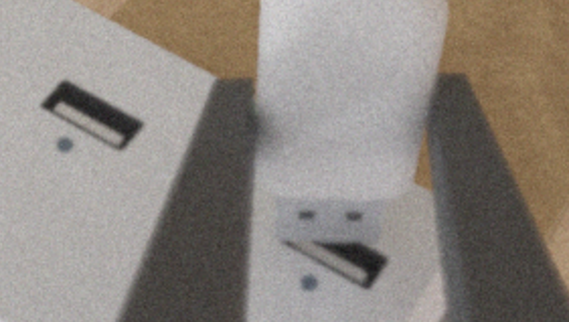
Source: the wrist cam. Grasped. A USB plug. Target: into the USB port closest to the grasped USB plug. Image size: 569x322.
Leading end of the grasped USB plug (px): [326, 226]
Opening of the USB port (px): [333, 249]
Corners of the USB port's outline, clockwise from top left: [299, 208], [390, 258], [368, 292], [276, 240]
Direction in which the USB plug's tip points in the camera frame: [-0.09, 0.59, 0.80]
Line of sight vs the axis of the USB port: 29°
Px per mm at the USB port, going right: 8.5
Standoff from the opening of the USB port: 3 mm
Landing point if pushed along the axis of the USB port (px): [325, 237]

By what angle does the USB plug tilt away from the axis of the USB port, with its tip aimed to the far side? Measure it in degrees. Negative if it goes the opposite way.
-3

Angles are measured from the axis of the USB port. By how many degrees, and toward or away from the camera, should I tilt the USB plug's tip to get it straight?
3 degrees, away from the camera.

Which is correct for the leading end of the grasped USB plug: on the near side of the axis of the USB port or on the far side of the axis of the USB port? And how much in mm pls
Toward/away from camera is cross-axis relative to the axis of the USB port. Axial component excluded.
1 mm to the far side

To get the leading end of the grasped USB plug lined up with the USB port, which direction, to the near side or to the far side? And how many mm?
1 mm to the near side

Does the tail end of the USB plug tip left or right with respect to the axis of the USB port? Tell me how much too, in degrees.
2° right

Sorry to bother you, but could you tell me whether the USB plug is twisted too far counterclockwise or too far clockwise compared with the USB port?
Counterclockwise

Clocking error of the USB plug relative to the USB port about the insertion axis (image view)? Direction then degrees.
CCW 32 deg

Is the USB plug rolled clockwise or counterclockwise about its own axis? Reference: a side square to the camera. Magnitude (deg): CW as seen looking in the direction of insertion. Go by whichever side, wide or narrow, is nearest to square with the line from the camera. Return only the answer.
7° counterclockwise
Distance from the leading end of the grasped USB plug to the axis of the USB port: 2 mm
